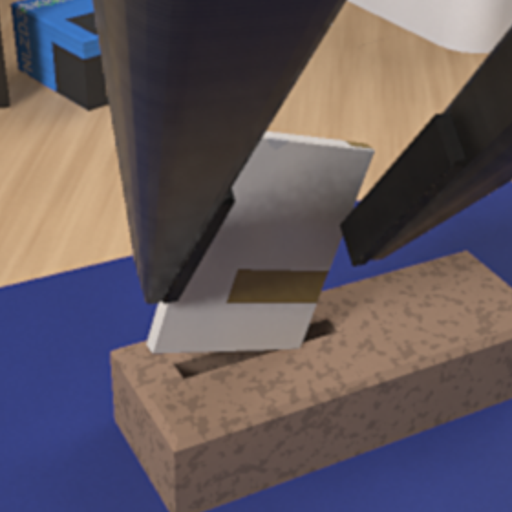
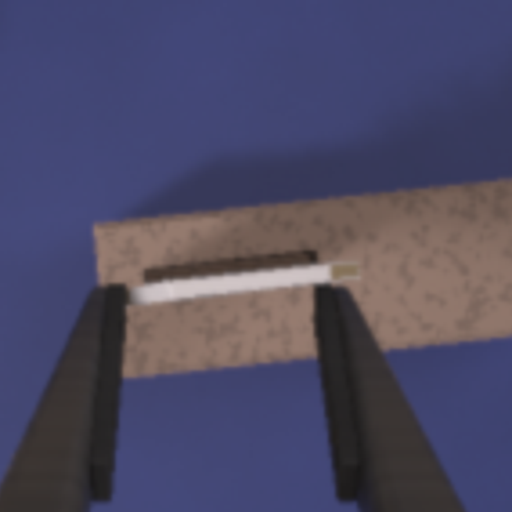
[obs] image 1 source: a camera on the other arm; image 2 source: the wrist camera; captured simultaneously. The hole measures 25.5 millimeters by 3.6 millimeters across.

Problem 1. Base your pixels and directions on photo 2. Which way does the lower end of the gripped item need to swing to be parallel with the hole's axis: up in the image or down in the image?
Up
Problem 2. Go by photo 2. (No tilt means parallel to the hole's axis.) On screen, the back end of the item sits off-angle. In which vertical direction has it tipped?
Up
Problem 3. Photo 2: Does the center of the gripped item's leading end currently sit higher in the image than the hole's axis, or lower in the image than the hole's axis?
Lower
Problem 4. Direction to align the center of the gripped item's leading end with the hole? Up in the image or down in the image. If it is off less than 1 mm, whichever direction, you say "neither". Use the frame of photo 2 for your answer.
Up
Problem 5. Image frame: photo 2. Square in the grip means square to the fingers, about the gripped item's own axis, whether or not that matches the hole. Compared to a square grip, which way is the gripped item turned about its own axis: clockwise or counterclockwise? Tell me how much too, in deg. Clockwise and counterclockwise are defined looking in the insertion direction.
Counterclockwise, 7°
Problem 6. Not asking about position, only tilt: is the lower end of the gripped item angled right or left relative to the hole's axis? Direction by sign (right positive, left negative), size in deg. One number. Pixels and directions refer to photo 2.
-17
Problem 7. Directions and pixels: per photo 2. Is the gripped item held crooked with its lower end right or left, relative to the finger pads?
Left
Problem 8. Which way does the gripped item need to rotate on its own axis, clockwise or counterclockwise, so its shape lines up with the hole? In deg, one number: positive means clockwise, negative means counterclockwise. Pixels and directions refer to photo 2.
0
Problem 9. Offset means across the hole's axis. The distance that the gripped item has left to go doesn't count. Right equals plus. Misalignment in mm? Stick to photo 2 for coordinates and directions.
-6.2 mm
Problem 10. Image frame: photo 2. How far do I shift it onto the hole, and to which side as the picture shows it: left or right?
6.2 mm to the right
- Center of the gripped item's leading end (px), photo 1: [226, 347]
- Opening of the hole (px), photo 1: [258, 346]
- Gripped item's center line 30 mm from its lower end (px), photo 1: [293, 152]
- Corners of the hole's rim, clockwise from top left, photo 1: [173, 362], [327, 317], [339, 330], [183, 377]
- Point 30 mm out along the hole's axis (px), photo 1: [267, 164]
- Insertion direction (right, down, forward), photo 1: [-0.06, 0.79, 0.61]
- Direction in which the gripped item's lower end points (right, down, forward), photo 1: [-0.31, 0.83, 0.46]
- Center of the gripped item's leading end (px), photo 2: [188, 291]
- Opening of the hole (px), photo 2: [231, 271]
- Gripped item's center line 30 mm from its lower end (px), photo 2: [261, 280]
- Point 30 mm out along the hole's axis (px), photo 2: [238, 264]
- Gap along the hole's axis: 3.7 mm
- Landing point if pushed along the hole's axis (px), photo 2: [189, 292]
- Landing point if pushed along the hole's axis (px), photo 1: [225, 367]
